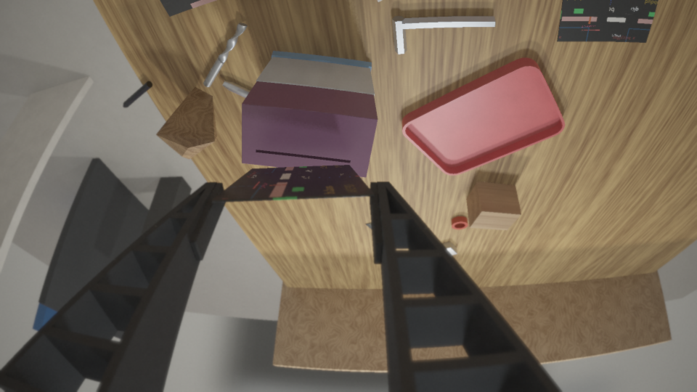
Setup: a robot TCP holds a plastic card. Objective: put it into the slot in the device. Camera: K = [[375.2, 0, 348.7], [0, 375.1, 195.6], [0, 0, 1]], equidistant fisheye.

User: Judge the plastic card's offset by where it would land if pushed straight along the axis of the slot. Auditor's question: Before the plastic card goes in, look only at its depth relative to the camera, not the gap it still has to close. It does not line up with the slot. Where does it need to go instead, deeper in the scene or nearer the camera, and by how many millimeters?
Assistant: Nearer the camera, 1.2 mm

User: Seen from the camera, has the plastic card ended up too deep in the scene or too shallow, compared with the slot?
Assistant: Too deep

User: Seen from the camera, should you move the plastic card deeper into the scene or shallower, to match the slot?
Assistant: Shallower

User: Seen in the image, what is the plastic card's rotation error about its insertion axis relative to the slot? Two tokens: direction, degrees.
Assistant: anticlockwise 8

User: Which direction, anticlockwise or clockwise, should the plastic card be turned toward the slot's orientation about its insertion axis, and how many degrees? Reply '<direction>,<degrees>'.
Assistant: clockwise,8

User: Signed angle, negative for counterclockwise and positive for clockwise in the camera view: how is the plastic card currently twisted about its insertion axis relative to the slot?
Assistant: -8°

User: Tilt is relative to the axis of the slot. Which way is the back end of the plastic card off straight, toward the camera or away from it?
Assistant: Toward the camera, by 25°.

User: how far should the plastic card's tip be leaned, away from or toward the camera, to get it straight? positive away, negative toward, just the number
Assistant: -25°

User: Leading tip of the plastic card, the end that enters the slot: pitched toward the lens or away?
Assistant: Away
